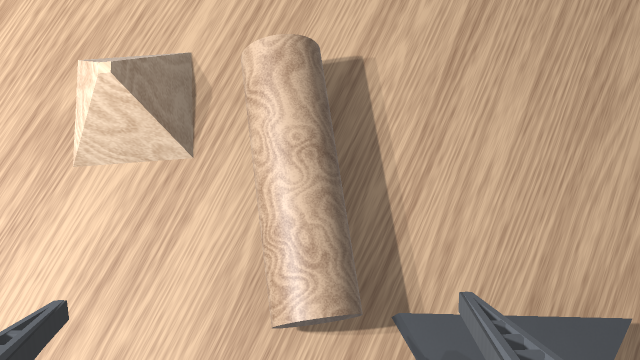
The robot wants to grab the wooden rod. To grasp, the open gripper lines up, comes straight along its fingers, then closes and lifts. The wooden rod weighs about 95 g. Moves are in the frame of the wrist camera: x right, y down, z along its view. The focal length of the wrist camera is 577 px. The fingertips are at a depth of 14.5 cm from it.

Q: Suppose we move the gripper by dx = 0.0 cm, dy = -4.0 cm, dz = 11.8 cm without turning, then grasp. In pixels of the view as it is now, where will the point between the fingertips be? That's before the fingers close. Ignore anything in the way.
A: [288, 162]

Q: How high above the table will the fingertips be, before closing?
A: 2.5 cm

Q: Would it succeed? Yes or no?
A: Yes

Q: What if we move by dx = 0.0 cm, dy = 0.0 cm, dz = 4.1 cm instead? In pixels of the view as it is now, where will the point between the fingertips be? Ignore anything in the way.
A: [276, 278]

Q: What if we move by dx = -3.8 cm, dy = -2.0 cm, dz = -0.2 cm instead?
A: [109, 226]

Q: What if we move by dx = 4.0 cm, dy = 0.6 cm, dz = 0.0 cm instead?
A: [422, 330]

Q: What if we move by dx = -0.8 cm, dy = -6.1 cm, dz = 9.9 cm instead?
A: [267, 109]

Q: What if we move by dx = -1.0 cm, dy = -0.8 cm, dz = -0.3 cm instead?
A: [223, 275]

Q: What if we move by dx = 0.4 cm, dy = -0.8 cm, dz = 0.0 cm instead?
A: [278, 274]
